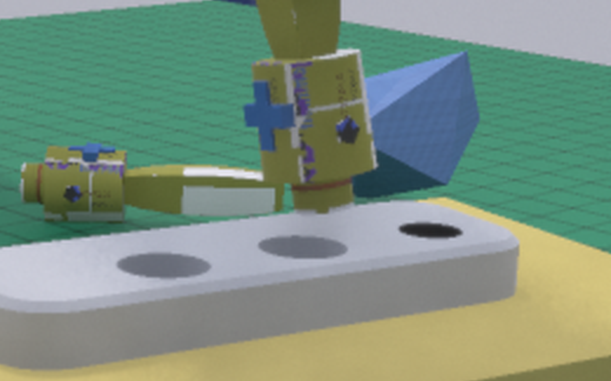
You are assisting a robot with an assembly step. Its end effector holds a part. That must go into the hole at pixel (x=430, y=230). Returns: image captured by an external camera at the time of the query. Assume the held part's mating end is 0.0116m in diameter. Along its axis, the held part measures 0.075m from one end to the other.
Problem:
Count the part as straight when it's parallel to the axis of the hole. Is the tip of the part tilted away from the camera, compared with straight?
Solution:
No
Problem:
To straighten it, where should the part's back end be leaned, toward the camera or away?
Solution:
It should be leaned toward the camera.
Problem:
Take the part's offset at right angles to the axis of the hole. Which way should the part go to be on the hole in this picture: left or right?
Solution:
right
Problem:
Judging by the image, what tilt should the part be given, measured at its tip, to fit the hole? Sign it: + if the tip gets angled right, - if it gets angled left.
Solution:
-10°
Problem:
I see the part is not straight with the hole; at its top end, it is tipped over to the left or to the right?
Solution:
It is tipped to the left.
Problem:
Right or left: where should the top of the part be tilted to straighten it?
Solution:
right
